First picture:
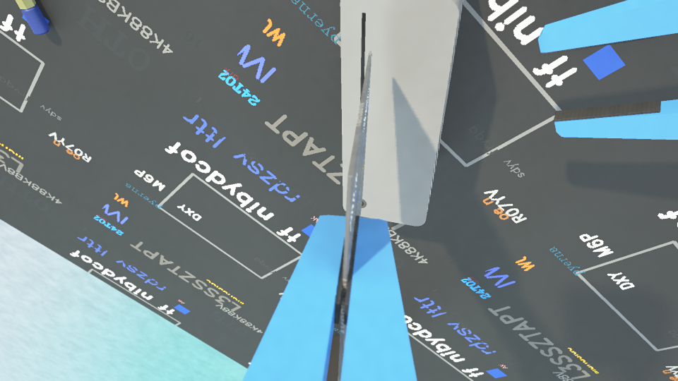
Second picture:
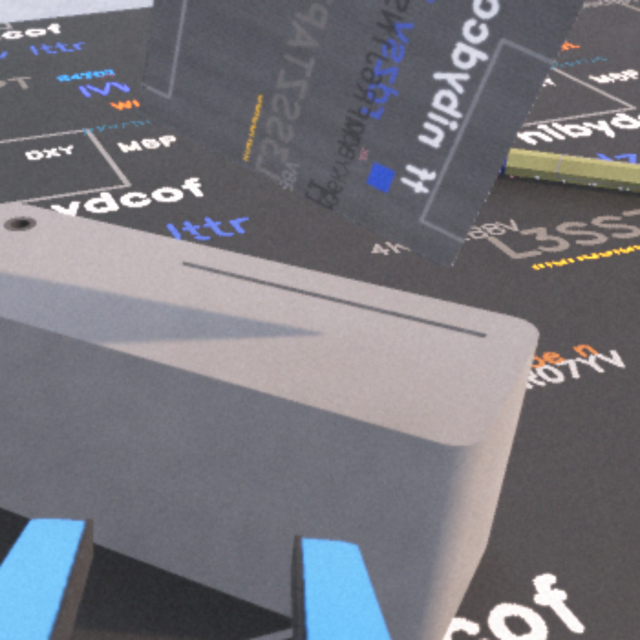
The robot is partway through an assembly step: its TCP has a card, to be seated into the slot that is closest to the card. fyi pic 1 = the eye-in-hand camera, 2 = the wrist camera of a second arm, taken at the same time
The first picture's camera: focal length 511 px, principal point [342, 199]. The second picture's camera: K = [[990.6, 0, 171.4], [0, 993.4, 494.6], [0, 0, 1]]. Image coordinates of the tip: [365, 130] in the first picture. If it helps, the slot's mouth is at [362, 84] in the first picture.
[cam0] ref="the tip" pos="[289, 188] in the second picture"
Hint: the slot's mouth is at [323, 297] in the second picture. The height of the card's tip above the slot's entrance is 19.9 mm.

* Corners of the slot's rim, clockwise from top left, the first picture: [361, 15], [365, 15], [362, 141], [359, 140]
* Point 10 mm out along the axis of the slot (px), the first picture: [356, 100]
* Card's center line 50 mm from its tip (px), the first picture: [355, 205]
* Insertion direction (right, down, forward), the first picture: [0.25, -0.70, 0.67]
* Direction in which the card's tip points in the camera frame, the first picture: [0.09, -0.50, 0.86]
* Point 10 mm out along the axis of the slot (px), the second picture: [328, 241]
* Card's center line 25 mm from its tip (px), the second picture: [336, 34]
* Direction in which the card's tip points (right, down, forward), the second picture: [-0.15, 0.56, 0.82]
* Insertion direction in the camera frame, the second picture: [0.02, 0.77, 0.64]
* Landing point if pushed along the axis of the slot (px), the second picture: [283, 305]
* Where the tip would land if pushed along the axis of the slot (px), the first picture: [377, 98]

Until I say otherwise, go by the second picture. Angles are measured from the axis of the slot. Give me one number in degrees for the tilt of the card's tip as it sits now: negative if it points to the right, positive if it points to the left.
+12°

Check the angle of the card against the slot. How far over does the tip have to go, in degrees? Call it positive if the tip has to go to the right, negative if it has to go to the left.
+12°

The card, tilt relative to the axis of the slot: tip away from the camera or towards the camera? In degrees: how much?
Away, 14°

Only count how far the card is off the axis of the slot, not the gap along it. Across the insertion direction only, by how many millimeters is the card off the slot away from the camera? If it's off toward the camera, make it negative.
-3.5 mm

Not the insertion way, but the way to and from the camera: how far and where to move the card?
3.5 mm farther from the camera
